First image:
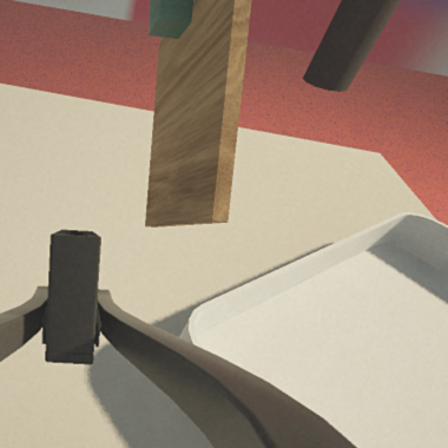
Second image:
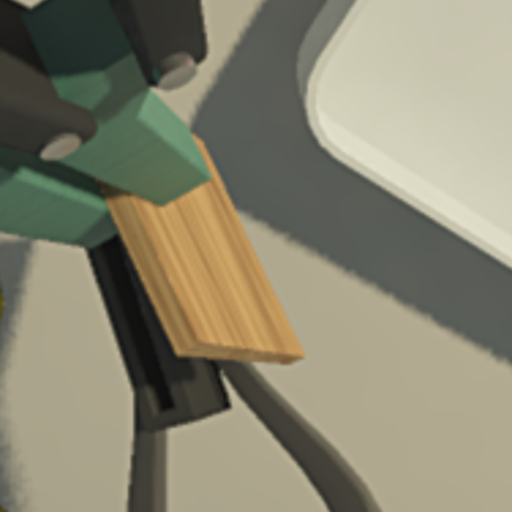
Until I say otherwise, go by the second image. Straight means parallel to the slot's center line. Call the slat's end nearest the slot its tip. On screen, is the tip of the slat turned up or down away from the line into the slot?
down

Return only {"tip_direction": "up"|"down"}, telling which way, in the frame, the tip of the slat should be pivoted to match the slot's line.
{"tip_direction": "up"}

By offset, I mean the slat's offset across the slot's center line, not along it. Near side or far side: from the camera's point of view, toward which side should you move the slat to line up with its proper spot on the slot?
Far side

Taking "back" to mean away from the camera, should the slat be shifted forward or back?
back

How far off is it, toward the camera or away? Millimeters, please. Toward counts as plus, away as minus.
+27 mm

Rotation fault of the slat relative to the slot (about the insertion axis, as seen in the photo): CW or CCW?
CCW

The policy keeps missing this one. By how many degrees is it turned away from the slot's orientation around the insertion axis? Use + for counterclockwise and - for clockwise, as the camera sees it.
7.1°

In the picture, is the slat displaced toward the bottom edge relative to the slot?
No

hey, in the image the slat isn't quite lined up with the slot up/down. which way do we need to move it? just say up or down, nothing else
down

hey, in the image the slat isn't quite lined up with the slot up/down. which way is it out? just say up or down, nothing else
up
